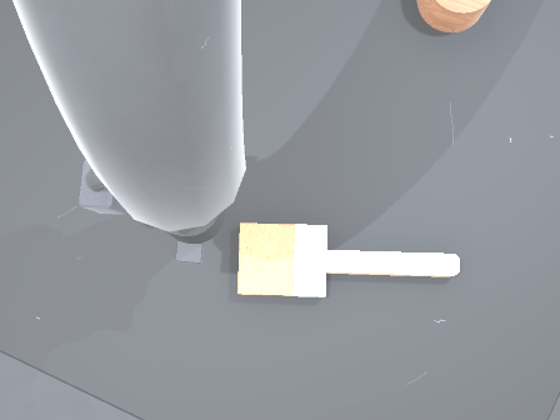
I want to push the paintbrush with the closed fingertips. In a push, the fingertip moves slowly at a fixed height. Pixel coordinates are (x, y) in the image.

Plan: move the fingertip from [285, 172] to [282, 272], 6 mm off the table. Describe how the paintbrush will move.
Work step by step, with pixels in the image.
In the image, it goes mostly down.
The center of mass is at [321, 261].
The push's line passes left of the center of mass.
Pushing down, left of the center of mass, turns it counterclockwise.
Answer: It slides, and turns counterclockwise by about 25° (seen from above).
